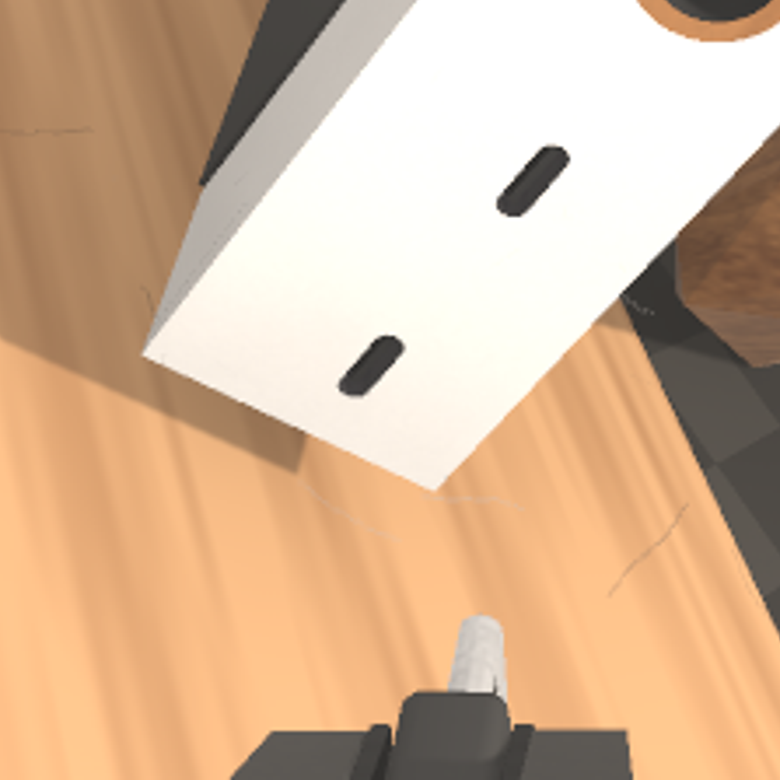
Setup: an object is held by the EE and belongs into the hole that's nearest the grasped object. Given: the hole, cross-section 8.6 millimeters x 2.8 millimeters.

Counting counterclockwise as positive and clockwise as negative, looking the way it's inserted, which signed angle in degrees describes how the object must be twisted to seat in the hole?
-36.0°
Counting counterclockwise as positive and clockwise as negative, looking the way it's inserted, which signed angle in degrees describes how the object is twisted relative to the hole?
36.0°
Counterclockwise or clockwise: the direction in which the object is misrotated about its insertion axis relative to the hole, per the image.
counterclockwise
